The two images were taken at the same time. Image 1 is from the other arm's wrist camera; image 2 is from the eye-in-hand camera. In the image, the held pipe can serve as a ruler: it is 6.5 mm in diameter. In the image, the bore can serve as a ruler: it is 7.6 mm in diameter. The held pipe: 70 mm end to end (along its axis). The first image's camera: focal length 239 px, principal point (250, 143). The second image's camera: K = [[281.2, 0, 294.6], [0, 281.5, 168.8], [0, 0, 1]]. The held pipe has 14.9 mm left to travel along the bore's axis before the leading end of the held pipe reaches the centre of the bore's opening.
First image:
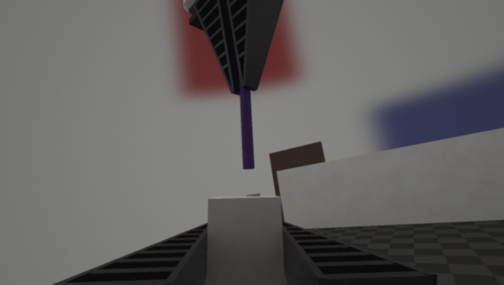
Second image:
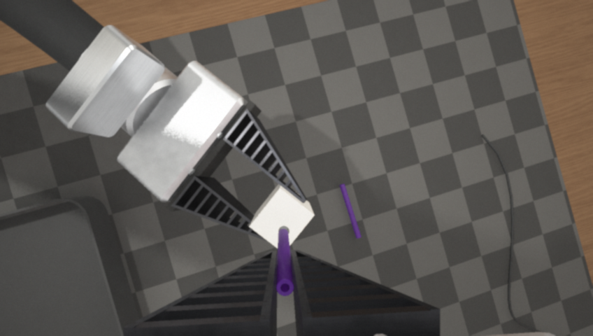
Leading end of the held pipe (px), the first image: (248, 168)
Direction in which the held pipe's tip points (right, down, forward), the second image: [-0.05, -0.05, 1.00]

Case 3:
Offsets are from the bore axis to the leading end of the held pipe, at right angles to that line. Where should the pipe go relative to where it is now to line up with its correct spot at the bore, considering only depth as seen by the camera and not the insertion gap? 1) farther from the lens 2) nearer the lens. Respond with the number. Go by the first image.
1
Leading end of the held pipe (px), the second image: (283, 233)
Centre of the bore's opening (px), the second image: (283, 231)
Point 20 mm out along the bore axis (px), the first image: (252, 159)
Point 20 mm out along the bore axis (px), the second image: (283, 241)
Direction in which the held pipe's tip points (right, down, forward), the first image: [0.05, 0.98, -0.21]
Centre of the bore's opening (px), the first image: (253, 196)
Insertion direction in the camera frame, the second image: [-0.03, -0.07, 1.00]
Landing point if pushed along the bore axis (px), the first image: (249, 196)
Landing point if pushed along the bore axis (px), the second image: (283, 227)
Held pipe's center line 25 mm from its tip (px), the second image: (283, 247)
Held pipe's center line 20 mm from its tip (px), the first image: (247, 133)
